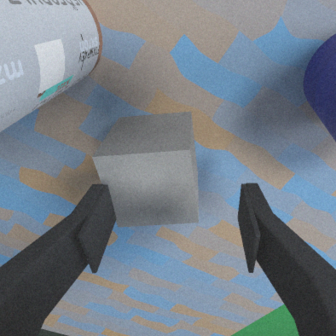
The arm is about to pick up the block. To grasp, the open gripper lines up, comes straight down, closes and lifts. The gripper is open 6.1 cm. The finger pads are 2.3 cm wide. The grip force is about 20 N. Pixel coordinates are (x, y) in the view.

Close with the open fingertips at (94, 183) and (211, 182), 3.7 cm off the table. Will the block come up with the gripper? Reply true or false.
true
